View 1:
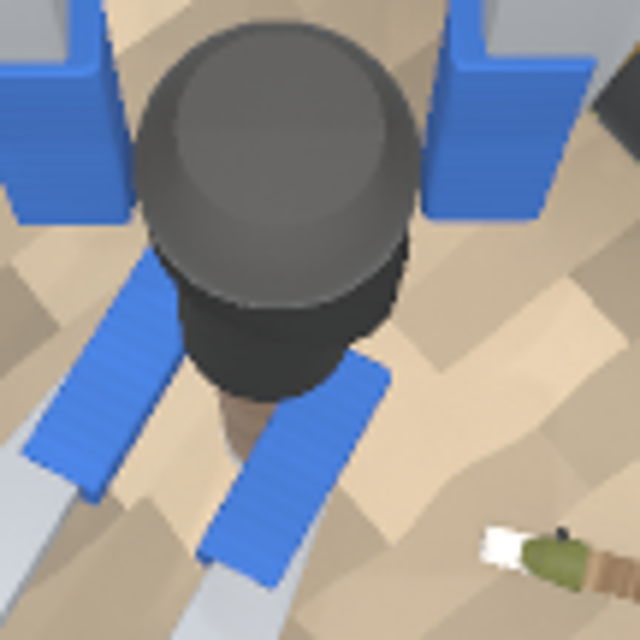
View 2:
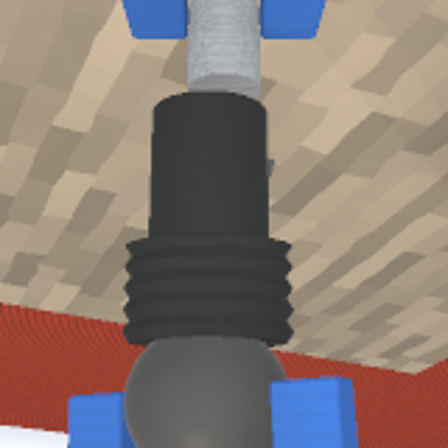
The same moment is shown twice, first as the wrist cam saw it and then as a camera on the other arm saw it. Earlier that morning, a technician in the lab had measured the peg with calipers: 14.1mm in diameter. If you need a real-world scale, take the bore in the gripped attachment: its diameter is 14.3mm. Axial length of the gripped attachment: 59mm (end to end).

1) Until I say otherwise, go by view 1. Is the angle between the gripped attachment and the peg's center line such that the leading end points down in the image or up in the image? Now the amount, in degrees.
down, 3.0 degrees
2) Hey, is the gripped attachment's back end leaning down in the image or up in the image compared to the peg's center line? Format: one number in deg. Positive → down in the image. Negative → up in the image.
-3.0
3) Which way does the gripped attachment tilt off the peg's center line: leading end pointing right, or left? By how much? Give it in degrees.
left, 1.7 degrees
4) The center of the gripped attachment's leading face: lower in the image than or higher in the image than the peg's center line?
lower
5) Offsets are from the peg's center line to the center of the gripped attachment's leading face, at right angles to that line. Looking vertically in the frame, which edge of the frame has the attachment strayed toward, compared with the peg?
The bottom edge
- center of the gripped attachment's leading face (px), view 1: (266, 318)
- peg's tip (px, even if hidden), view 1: (269, 285)
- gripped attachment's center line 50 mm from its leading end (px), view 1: (277, 164)
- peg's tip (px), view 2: (223, 90)
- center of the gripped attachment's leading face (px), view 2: (209, 111)
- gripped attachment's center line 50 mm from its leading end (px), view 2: (207, 402)
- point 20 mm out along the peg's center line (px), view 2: (223, 189)
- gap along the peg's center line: 7 mm
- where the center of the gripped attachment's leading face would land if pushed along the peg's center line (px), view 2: (210, 77)
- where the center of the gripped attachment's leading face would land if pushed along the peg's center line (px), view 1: (266, 332)
